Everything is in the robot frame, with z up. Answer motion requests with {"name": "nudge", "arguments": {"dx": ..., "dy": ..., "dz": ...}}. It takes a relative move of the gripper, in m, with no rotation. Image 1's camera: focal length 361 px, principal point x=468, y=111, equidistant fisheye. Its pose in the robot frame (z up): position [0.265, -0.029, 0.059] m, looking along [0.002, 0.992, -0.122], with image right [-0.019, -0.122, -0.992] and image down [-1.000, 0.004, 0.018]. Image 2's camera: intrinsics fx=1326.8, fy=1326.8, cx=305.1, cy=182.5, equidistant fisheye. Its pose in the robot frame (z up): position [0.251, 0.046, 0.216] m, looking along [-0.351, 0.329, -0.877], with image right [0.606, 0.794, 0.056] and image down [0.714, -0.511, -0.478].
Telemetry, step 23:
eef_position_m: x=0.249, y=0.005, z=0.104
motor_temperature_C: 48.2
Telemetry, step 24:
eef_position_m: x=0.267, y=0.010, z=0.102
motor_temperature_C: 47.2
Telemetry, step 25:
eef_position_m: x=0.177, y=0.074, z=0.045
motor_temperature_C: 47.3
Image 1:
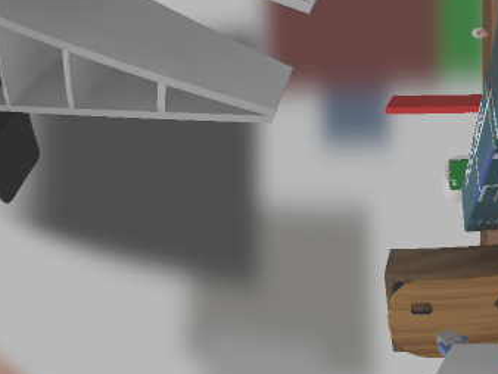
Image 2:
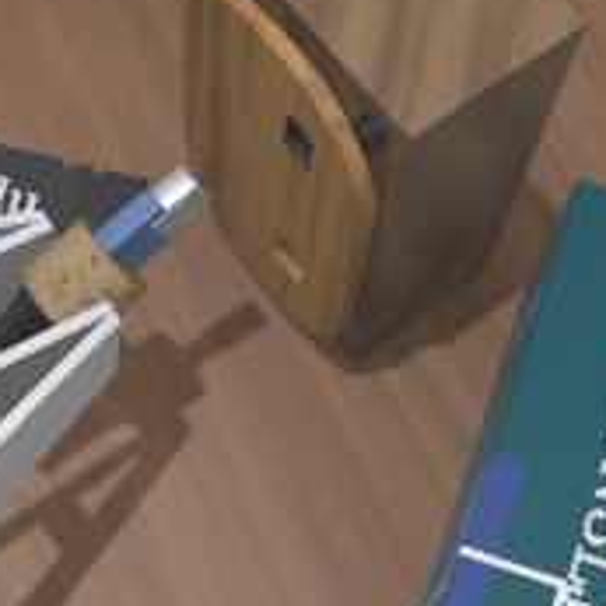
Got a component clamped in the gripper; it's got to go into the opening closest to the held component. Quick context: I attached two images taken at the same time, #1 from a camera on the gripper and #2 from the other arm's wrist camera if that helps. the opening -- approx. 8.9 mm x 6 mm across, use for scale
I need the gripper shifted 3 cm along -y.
{"name": "nudge", "arguments": {"dx": 0.000, "dy": -0.030, "dz": 0.000}}
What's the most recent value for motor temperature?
47.3 C
